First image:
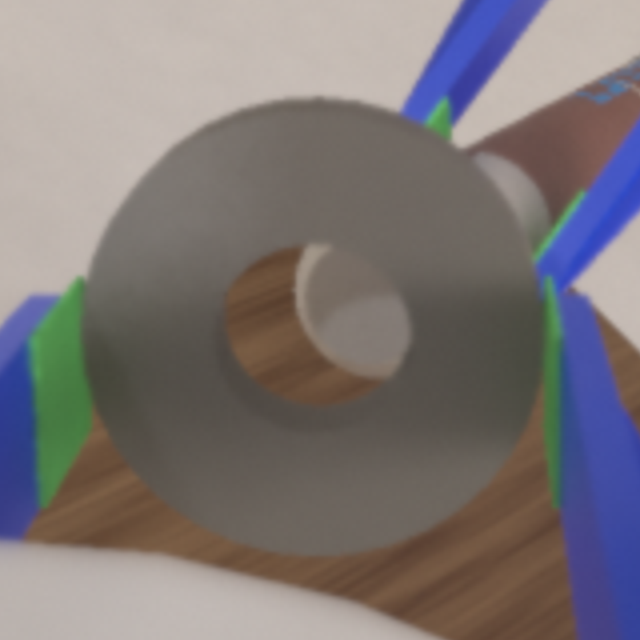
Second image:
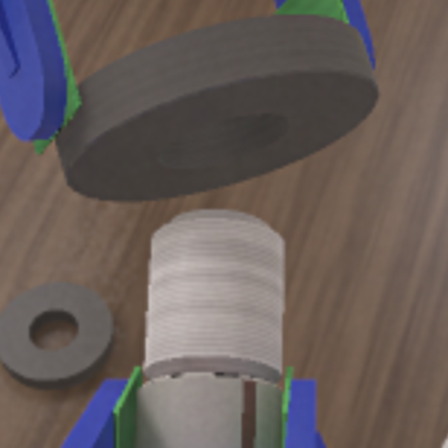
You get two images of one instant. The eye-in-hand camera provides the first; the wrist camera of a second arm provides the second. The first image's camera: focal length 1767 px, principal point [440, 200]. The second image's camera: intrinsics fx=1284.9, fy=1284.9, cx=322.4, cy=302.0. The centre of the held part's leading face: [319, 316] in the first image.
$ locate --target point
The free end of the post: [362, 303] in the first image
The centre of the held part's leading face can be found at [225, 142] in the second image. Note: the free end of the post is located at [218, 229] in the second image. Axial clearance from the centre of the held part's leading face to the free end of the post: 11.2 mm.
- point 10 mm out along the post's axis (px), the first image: [320, 331]
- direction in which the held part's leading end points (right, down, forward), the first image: [0.01, -0.23, 0.97]
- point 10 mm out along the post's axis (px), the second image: [221, 156]
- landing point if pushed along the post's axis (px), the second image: [222, 223]
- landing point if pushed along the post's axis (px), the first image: [366, 286]
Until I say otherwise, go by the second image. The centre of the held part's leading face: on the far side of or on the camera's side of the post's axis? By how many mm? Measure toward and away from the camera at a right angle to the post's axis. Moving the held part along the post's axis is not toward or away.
camera's side, 2 mm
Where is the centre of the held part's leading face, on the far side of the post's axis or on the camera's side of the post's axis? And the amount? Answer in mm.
camera's side, 2 mm
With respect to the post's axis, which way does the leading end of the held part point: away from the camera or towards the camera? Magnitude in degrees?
away, 8.0°
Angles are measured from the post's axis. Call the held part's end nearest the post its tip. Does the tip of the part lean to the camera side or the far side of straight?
It leans to the far side, by 8.0°.
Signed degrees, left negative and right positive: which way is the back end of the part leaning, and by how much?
-18.1°
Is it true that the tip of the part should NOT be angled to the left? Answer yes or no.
no
